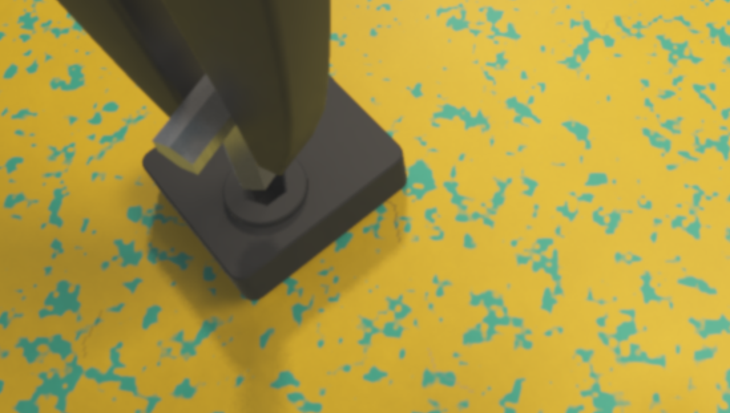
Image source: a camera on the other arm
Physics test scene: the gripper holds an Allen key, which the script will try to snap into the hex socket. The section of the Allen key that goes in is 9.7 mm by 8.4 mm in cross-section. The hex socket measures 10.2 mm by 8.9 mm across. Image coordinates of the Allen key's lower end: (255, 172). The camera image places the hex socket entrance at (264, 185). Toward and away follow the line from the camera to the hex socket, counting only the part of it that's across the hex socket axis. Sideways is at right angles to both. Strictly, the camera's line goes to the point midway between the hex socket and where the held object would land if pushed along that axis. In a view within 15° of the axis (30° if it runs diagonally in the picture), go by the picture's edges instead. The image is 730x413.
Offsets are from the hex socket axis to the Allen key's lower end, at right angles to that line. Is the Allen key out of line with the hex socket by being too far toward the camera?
Yes
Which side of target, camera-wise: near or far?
Near.
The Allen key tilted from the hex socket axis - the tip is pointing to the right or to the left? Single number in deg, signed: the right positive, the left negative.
-2.4
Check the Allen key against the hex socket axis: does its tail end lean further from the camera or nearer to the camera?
Nearer
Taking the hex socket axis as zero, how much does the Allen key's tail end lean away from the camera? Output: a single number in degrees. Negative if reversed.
-10.1
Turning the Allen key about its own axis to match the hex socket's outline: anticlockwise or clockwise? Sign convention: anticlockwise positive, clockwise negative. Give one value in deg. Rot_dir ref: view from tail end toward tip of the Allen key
-19.2
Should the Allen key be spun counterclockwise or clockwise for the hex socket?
Clockwise
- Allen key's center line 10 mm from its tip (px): (250, 157)
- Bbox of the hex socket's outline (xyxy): [245, 167, 284, 203]
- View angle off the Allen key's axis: 21.2°
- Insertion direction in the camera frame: [0.01, 0.52, 0.86]
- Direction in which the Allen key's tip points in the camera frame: [-0.12, 0.40, 0.91]
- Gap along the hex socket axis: 10 mm
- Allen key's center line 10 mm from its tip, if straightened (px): (245, 151)
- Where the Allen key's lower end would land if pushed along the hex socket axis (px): (265, 192)
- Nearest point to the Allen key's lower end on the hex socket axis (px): (255, 165)
